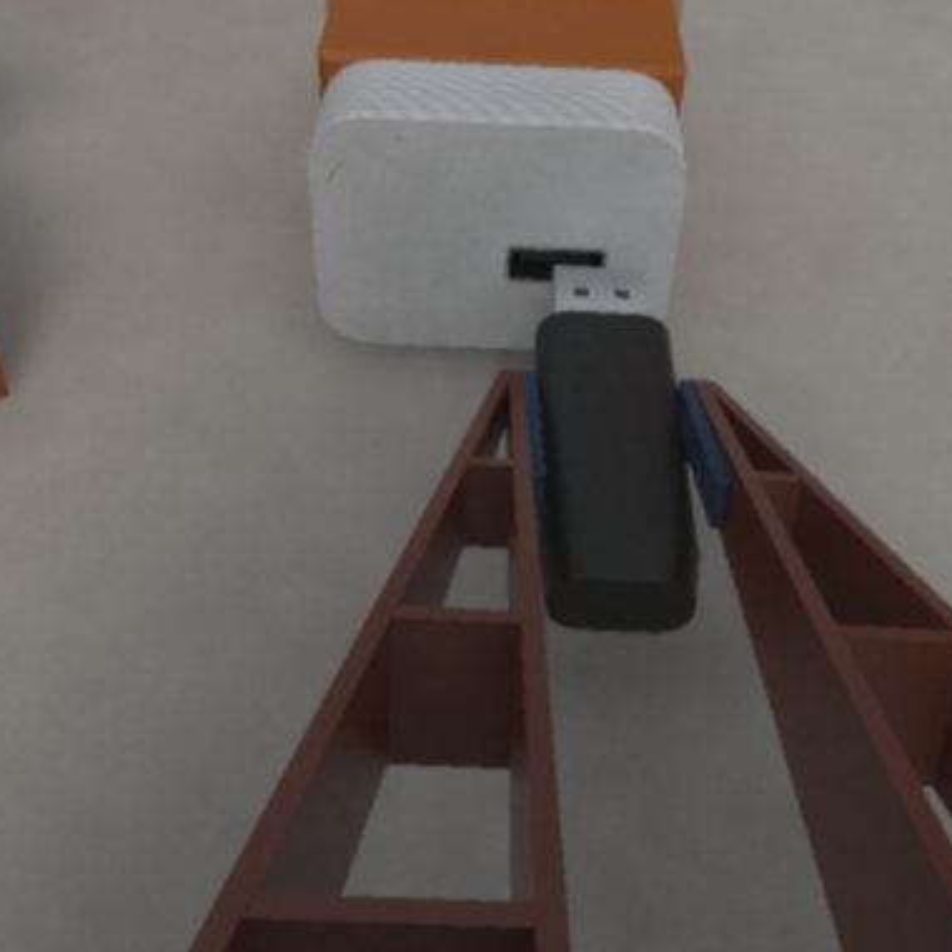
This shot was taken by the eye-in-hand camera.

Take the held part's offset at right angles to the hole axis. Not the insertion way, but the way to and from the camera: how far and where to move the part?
1.0 mm closer to the camera

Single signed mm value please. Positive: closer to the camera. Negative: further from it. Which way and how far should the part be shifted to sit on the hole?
1.0

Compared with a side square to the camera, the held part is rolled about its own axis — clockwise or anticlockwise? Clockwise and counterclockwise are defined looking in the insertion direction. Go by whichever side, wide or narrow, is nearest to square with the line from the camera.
Clockwise

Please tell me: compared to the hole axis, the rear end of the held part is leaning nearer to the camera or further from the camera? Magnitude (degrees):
0 degrees

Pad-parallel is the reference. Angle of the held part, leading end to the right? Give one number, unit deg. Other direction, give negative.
0

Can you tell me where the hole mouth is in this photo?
(555, 265)

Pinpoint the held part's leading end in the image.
(597, 280)

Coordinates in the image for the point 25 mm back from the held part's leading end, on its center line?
(606, 408)

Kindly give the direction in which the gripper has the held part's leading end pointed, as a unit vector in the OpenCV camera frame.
[0.00, -0.65, 0.76]

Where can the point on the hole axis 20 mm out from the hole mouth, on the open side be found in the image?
(558, 363)

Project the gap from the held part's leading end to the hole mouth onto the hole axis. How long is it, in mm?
2.5 mm

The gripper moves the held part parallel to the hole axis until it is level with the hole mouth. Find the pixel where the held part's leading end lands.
(596, 269)
